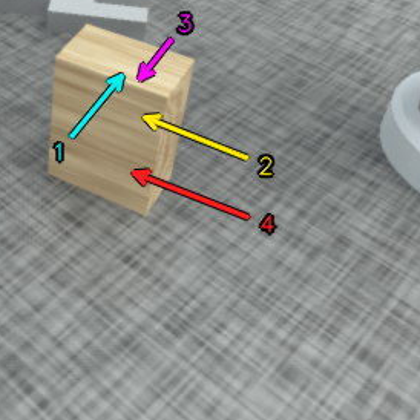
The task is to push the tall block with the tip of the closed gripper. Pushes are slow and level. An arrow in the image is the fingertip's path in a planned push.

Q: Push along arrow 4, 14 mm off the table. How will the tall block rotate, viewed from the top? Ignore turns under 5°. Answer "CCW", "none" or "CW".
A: CW
